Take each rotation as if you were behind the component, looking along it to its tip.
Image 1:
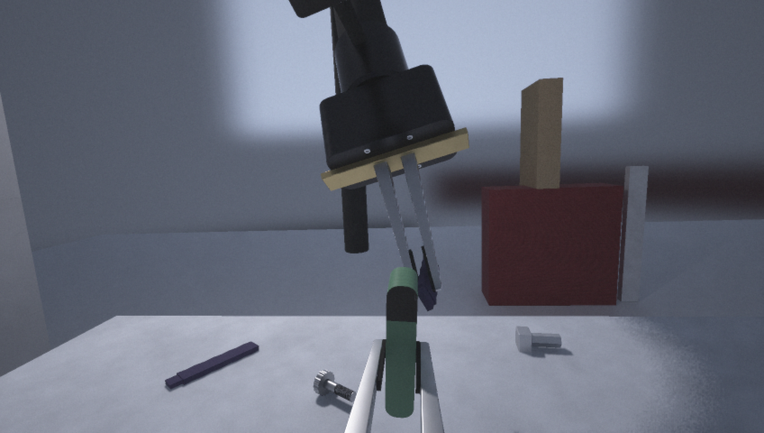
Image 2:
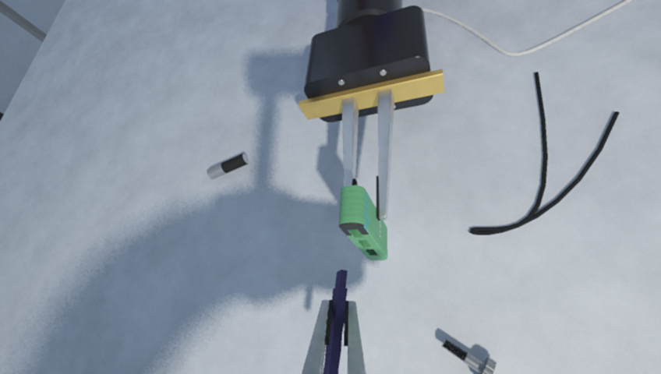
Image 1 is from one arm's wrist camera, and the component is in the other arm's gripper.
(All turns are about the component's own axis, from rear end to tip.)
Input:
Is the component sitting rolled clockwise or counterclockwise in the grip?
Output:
Clockwise
